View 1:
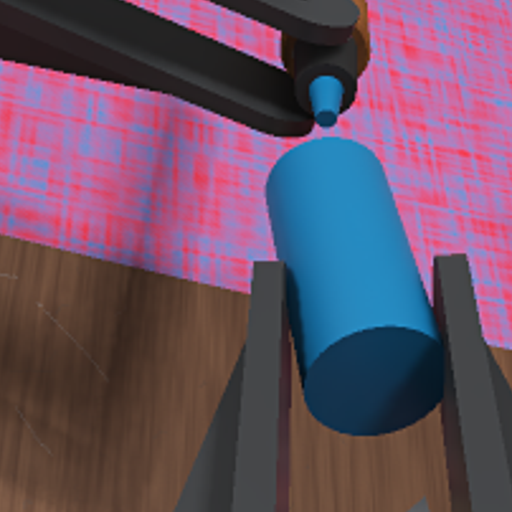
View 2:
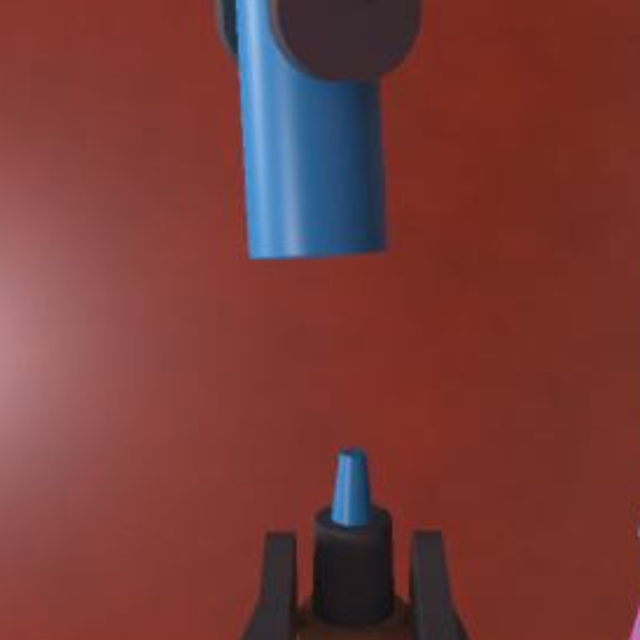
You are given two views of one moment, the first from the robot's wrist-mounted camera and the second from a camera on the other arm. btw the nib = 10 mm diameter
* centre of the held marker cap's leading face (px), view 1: (325, 187)
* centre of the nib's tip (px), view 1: (326, 118)
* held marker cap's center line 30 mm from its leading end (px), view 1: (368, 348)
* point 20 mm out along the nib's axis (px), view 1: (327, 199)
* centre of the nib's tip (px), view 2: (353, 452)
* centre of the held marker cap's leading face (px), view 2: (319, 254)
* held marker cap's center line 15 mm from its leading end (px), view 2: (311, 116)
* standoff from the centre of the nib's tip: 23.1 mm
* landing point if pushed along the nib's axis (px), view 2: (321, 457)
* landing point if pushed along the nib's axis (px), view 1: (324, 94)
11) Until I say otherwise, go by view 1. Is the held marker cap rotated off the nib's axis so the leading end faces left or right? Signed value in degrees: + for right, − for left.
-8
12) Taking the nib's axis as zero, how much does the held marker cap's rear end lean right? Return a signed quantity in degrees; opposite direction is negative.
8
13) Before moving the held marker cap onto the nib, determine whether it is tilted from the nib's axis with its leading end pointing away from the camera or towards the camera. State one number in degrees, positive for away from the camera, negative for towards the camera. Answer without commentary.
0
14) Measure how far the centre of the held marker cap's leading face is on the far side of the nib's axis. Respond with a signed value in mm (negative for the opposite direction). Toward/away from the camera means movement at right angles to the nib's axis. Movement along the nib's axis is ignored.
-4.0
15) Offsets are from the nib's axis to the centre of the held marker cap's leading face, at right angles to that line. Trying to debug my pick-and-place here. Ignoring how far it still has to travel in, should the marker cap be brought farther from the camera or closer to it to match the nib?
Farther
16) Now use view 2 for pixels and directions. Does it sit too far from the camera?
No.
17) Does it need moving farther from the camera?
Yes.
